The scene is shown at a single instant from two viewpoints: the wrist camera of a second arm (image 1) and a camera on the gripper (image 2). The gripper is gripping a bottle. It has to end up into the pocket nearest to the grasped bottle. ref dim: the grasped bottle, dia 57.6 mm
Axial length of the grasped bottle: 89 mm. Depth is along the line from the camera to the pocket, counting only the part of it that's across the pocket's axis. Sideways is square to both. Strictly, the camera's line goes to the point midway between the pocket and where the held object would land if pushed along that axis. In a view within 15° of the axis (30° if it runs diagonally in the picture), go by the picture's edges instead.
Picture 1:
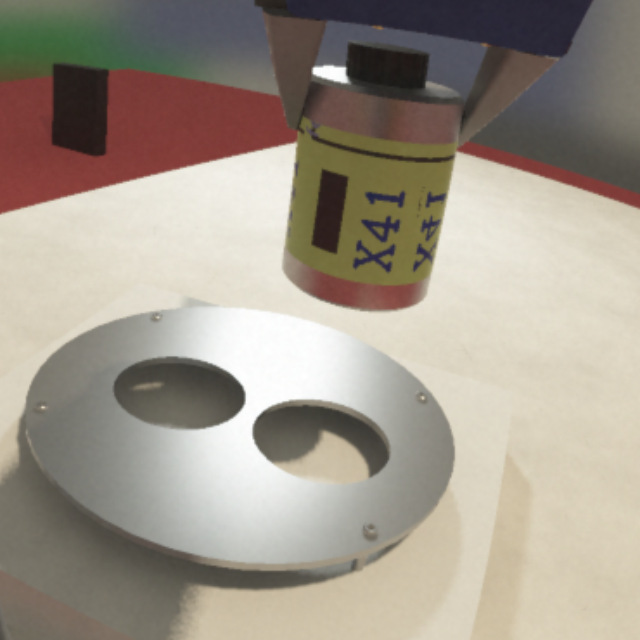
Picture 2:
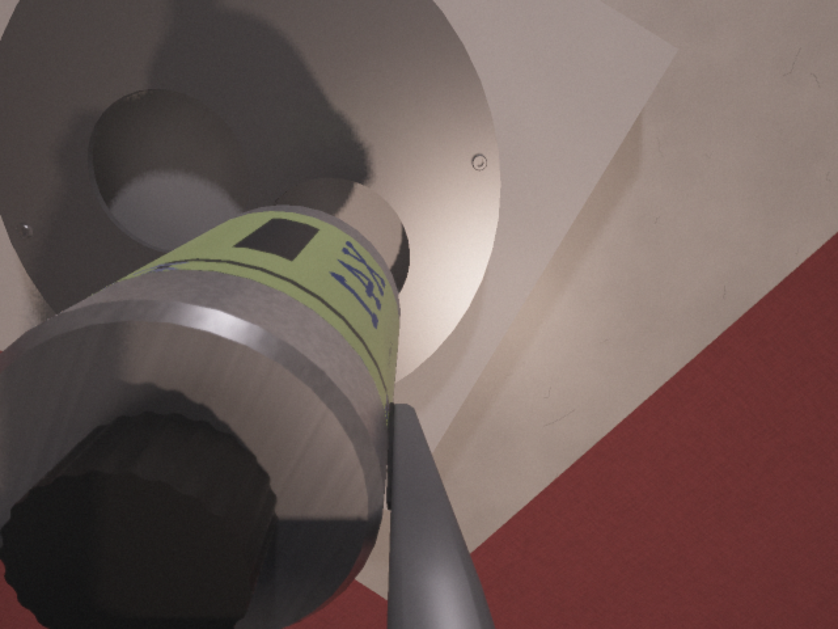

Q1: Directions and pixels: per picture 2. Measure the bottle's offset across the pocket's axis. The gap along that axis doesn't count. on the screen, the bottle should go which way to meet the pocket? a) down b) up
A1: a
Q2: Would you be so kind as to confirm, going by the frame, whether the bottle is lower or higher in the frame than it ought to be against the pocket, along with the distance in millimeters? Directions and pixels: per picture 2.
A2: Higher, 2 mm
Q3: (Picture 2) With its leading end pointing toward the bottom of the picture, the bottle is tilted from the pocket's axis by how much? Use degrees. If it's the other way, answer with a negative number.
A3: -1
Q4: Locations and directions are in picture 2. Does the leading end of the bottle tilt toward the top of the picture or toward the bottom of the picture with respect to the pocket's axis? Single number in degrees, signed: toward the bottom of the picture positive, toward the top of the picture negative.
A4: -1
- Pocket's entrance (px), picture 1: (321, 438)
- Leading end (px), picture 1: (354, 279)
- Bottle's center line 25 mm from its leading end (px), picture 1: (365, 218)
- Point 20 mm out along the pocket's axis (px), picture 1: (330, 399)
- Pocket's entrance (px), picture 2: (333, 256)
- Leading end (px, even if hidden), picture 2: (294, 310)
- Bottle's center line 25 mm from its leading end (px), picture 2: (270, 348)
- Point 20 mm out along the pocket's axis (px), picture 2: (325, 268)
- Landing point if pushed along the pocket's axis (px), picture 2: (334, 250)
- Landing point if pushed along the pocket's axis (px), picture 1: (322, 434)
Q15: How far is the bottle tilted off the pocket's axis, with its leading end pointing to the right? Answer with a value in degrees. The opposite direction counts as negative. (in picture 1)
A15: 0
